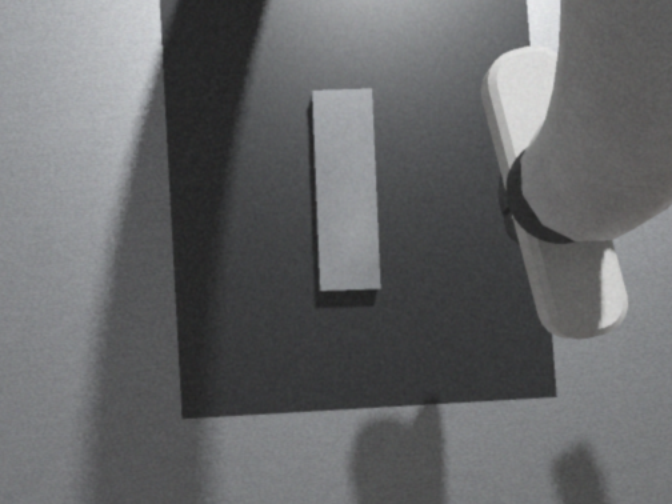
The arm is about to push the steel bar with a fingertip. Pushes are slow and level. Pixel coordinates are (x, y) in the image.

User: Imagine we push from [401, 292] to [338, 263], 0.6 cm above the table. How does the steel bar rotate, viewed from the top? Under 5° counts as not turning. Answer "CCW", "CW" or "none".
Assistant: CW
